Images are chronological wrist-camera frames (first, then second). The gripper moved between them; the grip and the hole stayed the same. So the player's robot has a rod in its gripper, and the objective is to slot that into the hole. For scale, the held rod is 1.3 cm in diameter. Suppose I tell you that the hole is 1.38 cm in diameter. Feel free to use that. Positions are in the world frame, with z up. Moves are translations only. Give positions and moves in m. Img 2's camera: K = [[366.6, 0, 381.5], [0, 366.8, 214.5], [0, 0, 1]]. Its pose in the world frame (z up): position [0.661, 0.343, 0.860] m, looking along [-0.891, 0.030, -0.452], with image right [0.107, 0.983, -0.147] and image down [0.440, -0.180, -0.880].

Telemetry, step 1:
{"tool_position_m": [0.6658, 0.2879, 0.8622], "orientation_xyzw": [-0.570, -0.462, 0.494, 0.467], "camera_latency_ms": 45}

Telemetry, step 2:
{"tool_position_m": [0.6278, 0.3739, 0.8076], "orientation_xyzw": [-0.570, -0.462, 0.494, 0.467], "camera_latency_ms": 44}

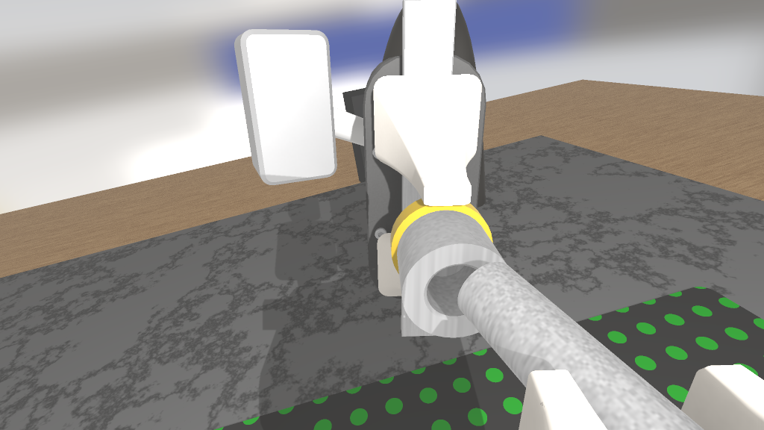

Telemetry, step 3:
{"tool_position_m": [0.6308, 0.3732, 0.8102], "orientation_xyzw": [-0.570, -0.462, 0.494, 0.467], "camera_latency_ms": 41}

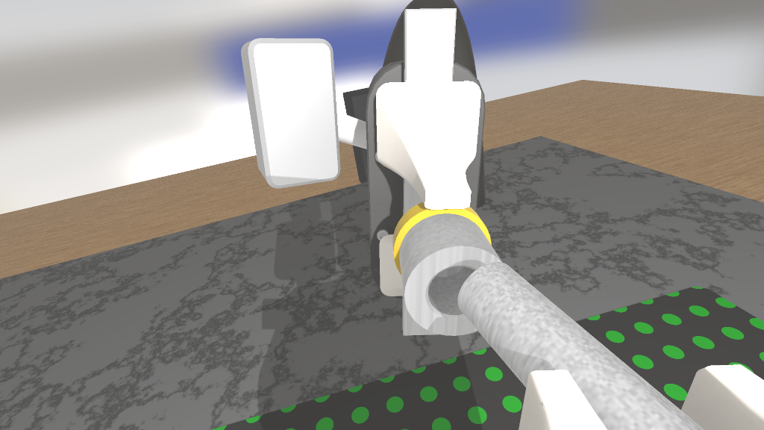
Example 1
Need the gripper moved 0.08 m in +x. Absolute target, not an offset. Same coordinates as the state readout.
[0.7108, 0.3732, 0.8102]
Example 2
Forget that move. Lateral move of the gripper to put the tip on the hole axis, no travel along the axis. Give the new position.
[0.6311, 0.3694, 0.8019]
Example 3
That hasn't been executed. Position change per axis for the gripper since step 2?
[0.0030, -0.0007, 0.0026]
